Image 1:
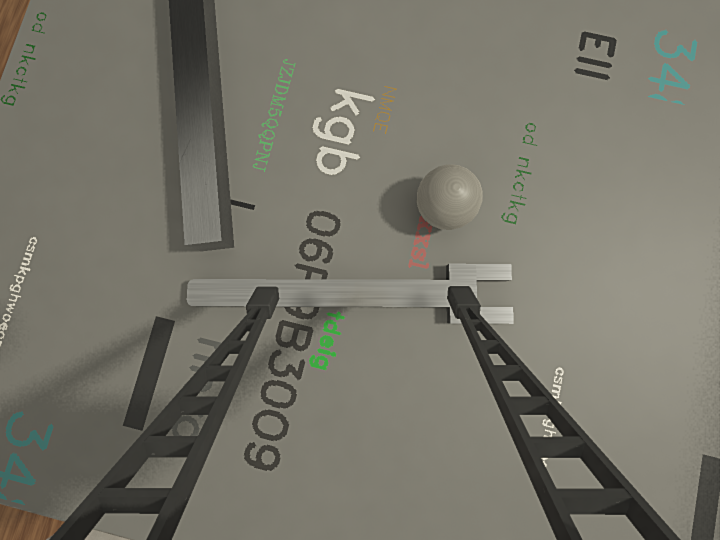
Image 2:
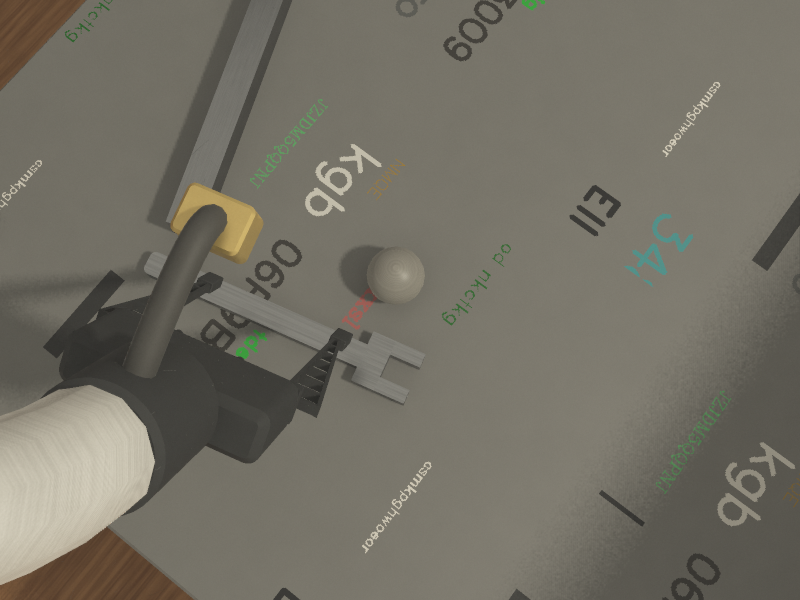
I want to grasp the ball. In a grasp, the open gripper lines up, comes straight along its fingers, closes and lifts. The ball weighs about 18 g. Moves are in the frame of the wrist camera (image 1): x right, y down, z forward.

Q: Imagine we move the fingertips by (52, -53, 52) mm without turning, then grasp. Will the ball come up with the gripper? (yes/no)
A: yes

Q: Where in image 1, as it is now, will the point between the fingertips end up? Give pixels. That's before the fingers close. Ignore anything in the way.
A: (449, 198)

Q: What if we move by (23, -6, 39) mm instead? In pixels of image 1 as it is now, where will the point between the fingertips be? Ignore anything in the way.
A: (404, 278)

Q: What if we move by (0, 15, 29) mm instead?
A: (362, 318)

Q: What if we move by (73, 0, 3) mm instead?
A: (517, 292)

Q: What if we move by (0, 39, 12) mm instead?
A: (362, 371)

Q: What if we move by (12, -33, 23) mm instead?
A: (385, 226)

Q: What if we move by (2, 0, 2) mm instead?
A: (367, 292)

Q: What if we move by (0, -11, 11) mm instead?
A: (362, 268)
